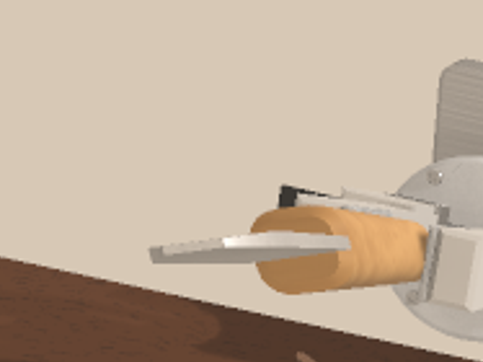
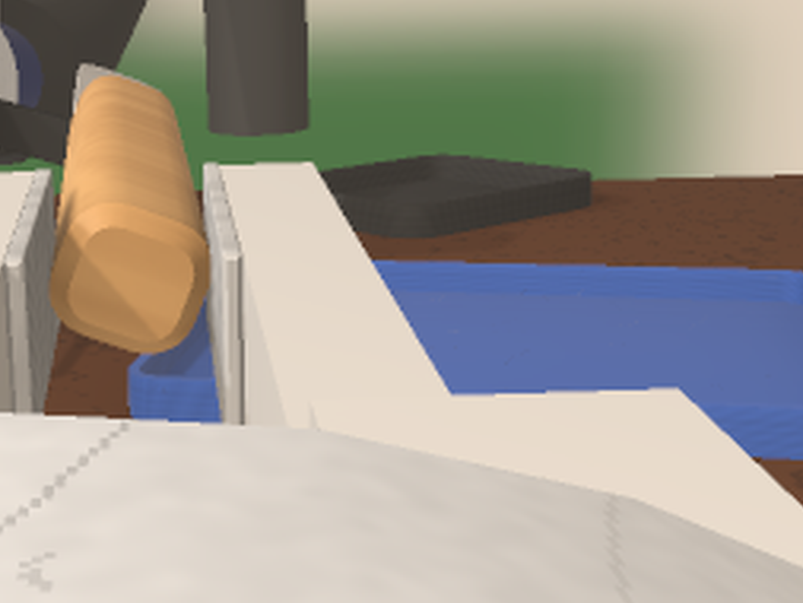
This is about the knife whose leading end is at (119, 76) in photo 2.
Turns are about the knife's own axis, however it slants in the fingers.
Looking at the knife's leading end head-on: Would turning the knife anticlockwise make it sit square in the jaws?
no
